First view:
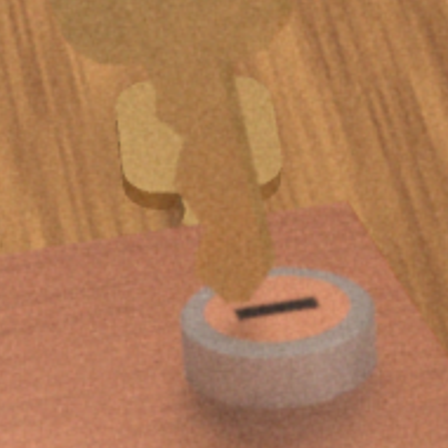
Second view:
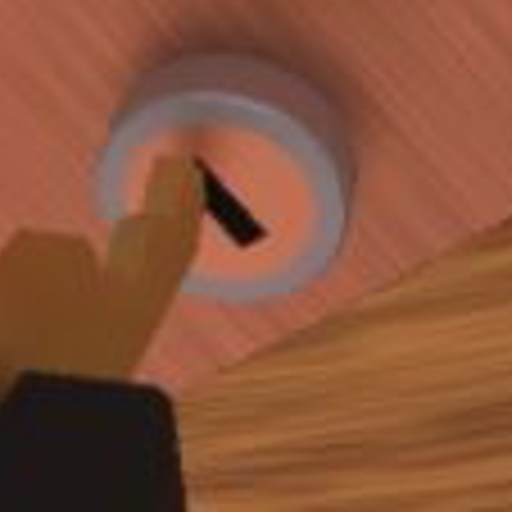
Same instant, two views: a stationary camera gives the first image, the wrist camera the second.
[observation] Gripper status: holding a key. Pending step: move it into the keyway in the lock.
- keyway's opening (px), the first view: [276, 308]
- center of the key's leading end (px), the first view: [241, 296]
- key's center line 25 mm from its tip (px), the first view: [182, 50]
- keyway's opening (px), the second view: [220, 203]
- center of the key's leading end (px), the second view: [188, 184]
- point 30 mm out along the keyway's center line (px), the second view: [146, 485]
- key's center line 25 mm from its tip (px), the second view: [82, 367]
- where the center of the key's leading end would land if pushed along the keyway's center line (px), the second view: [192, 170]
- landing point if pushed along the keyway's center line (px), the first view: [242, 313]

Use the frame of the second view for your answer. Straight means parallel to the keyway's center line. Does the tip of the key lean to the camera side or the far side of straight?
It leans to the far side, by 6°.

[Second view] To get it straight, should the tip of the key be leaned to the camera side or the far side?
Lean it 6° to the camera side.

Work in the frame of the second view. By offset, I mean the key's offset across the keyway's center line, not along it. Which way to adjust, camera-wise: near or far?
Far.

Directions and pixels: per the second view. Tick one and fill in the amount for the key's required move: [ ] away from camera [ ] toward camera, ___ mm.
Away from camera, 2.1 mm

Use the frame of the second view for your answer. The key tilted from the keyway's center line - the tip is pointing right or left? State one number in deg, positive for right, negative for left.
+6

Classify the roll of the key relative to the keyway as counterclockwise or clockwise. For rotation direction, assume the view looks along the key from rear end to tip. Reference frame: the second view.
clockwise

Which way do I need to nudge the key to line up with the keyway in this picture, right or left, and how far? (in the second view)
Right, 2.5 mm

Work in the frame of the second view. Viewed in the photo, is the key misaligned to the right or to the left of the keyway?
Left

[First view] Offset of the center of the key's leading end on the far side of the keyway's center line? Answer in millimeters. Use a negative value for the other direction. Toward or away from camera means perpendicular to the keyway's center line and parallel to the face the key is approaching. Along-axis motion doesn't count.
-0.5
